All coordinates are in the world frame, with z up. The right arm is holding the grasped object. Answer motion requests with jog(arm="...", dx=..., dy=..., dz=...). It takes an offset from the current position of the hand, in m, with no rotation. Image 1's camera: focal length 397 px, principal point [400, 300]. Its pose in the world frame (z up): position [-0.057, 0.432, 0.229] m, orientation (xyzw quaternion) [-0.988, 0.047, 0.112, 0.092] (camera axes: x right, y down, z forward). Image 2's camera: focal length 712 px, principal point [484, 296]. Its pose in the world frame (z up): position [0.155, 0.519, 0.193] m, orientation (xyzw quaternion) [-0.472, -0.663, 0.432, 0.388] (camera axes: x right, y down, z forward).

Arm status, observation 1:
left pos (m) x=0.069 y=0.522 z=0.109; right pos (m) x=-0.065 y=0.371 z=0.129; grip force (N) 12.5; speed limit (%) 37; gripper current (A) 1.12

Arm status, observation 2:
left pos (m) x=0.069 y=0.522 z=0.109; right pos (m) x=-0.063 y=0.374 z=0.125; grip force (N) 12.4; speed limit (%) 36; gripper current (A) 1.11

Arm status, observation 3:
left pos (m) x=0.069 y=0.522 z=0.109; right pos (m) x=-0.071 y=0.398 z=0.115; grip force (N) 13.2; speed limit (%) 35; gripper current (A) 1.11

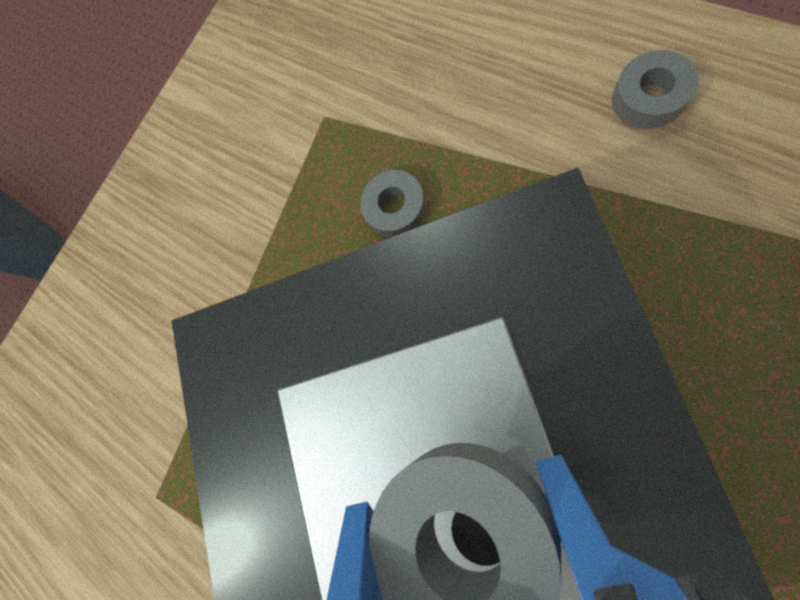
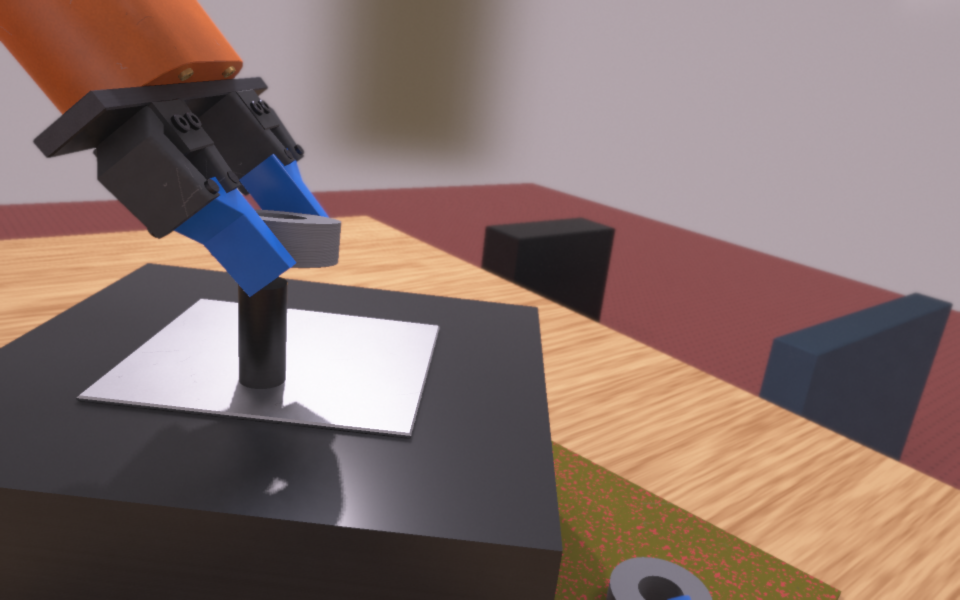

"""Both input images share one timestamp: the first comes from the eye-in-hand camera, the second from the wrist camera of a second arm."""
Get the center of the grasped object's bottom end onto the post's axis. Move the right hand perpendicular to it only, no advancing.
jog(arm="right", dx=0.002, dy=-0.004, dz=0.000)
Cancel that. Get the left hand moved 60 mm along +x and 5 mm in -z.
jog(arm="left", dx=0.060, dy=0.000, dz=-0.005)
